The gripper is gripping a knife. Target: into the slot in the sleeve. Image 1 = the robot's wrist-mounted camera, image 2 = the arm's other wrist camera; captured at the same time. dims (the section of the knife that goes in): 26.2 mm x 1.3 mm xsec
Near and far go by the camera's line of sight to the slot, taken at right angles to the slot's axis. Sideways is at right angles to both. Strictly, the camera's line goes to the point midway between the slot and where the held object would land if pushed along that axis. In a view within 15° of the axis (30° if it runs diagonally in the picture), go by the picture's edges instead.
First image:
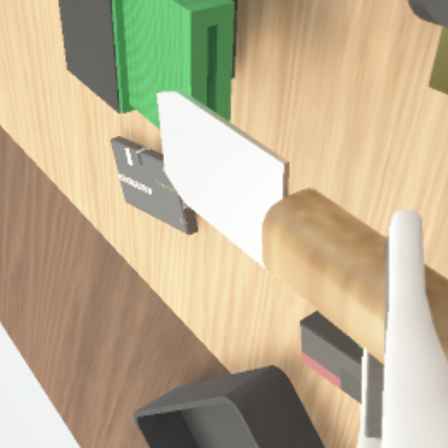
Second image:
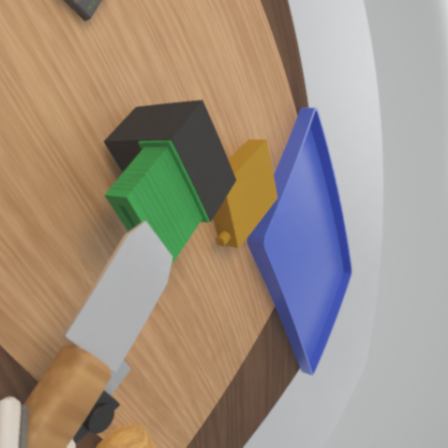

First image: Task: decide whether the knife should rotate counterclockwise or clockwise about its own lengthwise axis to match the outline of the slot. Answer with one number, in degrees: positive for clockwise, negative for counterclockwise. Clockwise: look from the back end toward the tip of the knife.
0.0
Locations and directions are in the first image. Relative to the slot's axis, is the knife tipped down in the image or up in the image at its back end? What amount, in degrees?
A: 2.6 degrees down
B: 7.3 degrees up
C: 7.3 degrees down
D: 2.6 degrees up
D
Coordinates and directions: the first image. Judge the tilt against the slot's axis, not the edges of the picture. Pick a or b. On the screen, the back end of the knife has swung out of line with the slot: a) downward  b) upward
b
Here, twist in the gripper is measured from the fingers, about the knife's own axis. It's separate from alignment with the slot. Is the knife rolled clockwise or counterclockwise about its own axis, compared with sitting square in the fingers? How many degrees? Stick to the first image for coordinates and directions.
counterclockwise, 0.1 degrees
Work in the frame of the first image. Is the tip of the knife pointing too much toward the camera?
No
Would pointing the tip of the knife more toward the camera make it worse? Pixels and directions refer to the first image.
No
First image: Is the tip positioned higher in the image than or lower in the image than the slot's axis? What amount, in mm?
lower, 15 mm
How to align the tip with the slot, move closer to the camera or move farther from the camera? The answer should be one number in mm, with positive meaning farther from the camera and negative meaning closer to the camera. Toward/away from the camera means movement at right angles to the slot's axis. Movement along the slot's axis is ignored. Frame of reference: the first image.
7
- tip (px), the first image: [162, 133]
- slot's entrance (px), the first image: [211, 82]
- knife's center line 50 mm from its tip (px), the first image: [315, 247]
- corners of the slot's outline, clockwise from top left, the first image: [207, 27], [217, 24], [215, 132], [206, 135]
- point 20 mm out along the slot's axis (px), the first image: [268, 125]
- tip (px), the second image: [159, 239]
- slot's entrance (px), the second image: [138, 233]
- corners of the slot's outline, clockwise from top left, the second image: [118, 205], [123, 205], [156, 259], [151, 257]
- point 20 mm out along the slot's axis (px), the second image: [105, 276]
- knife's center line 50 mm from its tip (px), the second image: [75, 380]
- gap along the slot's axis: 5 mm
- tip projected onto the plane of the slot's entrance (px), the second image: [166, 228]
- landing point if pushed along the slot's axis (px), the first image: [149, 123]
